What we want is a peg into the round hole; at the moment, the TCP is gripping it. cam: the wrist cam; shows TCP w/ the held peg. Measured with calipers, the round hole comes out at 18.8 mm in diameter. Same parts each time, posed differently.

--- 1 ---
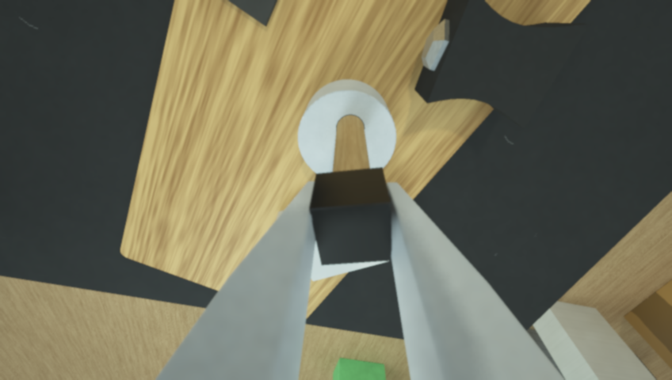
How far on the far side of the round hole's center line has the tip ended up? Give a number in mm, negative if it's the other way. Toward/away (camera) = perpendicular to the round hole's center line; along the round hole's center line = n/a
0.0
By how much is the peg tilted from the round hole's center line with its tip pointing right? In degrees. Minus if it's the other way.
0.0
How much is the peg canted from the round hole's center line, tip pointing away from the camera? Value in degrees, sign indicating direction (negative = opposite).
0.0
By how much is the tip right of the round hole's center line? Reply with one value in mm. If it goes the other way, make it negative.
0.0
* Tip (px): [350, 128]

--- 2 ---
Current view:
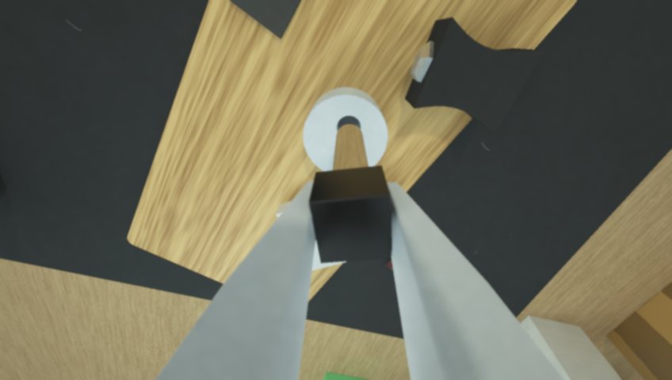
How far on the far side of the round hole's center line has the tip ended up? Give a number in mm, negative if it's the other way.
-2.1
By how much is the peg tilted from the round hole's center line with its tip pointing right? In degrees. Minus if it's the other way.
-0.1
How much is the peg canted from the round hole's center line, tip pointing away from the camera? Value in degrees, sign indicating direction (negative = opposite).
+1.2
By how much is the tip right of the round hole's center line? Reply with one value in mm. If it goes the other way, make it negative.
+0.2
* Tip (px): [349, 137]

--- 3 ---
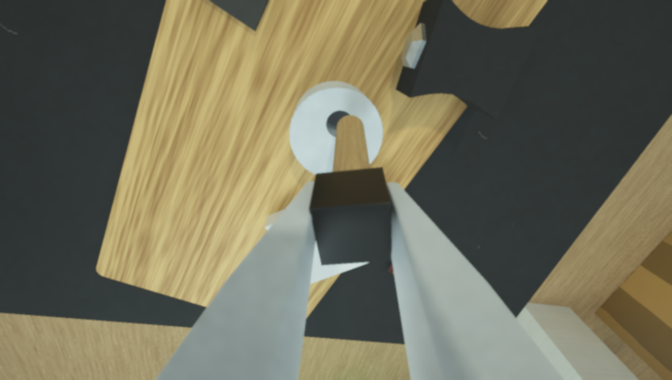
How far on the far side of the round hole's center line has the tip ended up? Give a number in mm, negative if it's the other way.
+2.0
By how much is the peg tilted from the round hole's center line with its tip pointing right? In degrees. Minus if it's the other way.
+6.6
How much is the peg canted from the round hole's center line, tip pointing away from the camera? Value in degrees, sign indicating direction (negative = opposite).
-2.1
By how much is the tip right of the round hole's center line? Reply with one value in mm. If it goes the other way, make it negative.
+5.6
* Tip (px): [350, 128]

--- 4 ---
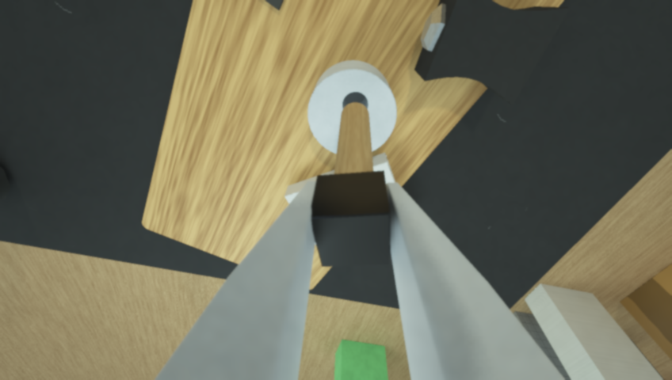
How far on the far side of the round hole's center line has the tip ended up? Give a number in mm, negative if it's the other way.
-1.7
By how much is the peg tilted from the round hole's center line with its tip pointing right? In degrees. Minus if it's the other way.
+1.3
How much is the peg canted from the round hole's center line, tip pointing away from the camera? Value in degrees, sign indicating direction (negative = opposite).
-3.8
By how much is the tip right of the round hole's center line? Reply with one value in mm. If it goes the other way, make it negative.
-0.4
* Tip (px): [355, 116]

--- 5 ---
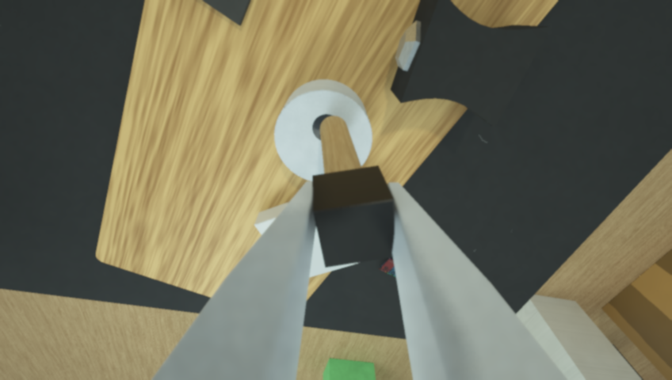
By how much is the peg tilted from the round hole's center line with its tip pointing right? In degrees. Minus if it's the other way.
-4.2
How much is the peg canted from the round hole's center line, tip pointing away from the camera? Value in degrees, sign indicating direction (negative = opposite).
+0.3
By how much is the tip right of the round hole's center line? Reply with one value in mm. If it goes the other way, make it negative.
+4.7
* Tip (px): [333, 129]

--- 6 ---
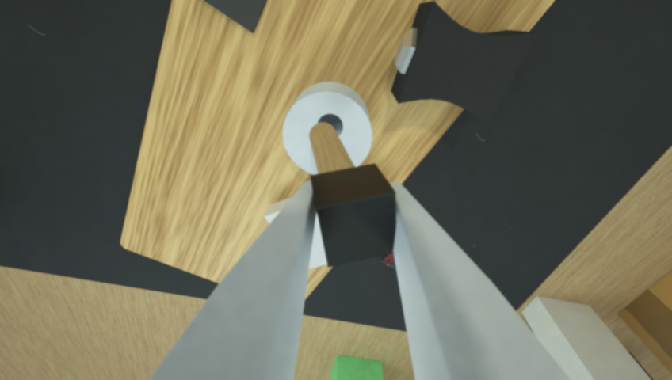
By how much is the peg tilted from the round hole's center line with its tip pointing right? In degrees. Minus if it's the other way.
-10.2
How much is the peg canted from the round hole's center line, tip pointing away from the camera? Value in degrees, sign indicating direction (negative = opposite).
+5.4
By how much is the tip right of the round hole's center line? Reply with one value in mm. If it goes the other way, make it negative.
-3.8
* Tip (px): [322, 135]

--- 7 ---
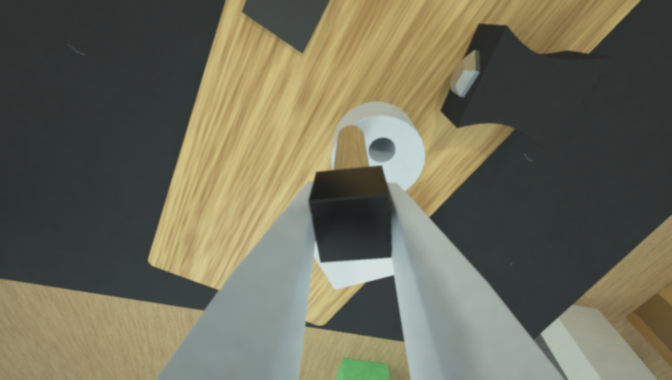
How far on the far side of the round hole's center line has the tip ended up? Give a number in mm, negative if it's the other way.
-13.3
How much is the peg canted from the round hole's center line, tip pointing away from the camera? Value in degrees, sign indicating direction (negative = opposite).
+5.0
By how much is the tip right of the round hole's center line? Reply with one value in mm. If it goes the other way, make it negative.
-19.4
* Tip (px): [351, 138]

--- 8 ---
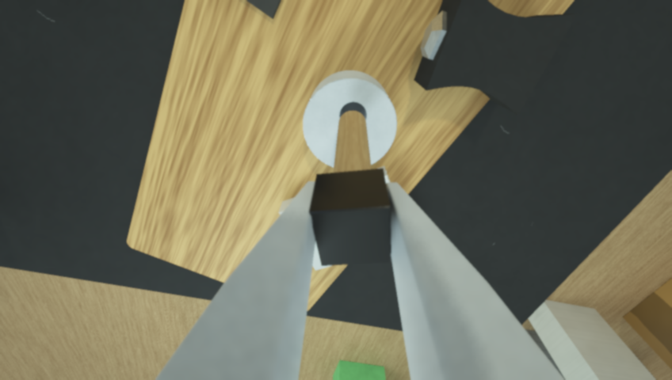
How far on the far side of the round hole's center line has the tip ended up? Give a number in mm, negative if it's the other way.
+1.5
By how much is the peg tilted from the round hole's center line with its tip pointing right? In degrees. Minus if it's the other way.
+1.2
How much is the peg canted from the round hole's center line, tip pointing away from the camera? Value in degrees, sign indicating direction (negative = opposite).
-2.9
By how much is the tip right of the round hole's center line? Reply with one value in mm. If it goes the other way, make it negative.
-0.9
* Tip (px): [352, 124]
